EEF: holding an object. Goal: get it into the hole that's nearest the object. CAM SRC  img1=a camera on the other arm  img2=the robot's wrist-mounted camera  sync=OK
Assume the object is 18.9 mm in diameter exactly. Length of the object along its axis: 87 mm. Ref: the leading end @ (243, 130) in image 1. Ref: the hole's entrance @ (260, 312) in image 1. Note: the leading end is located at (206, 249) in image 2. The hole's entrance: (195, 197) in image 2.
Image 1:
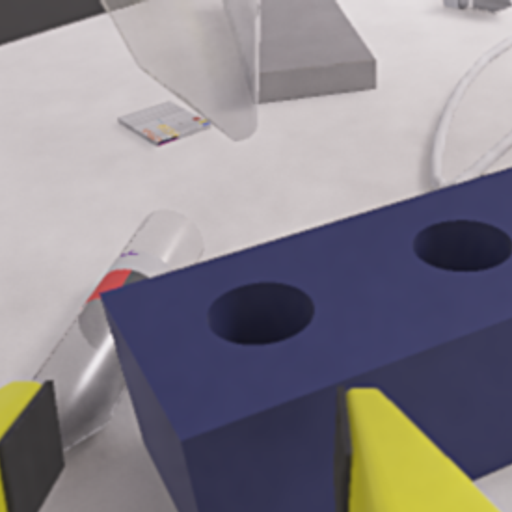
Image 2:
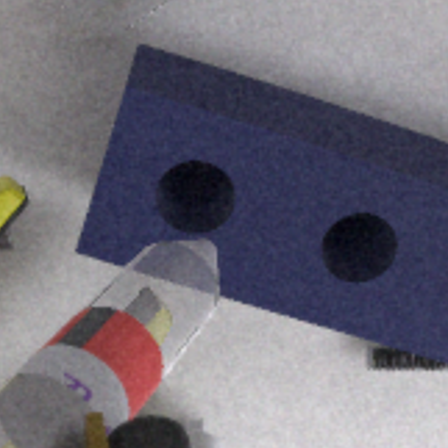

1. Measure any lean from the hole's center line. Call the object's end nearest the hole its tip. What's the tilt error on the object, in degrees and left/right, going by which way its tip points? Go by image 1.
17° right
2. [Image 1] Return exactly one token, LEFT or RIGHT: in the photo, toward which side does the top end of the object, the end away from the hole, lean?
LEFT
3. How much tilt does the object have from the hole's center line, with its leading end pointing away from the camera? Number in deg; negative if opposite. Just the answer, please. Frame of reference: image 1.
12
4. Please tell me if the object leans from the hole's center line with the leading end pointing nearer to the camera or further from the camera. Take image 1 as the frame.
further
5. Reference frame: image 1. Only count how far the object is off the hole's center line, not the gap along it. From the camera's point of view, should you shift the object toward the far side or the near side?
The near side
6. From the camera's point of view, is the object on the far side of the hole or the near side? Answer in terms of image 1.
The far side
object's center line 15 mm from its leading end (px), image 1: (201, 42)
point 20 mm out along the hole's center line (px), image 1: (247, 209)
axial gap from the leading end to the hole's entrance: 31.4 mm
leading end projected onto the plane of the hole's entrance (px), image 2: (207, 189)
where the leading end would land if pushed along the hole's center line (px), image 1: (263, 300)
